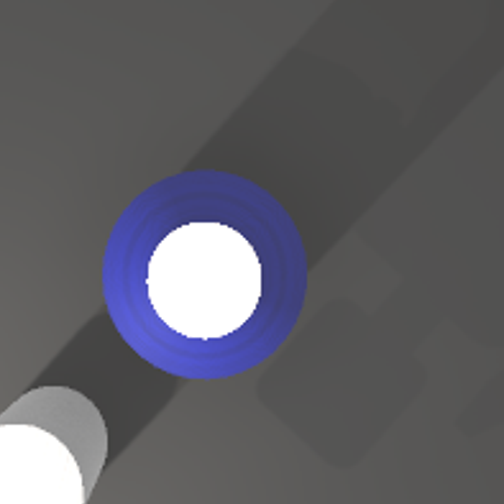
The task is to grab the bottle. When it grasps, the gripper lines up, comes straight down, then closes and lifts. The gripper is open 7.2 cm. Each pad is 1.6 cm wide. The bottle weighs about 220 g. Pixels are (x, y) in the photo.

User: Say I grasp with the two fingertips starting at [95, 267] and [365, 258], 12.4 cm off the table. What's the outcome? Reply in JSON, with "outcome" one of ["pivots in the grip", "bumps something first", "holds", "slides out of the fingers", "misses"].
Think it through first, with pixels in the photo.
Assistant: Way in: clear.
The fingers overlap it by 2.4 cm from their tips.
Width at the pads: 3.0 cm
Once gripped, the pads press on it about 20° from head-on.
Weight: about 220 g
Center of mass: [205, 268], 0.3 cm horizontally from the middle of where it's gripped
The pads can hold that.
Answer: {"outcome": "holds"}
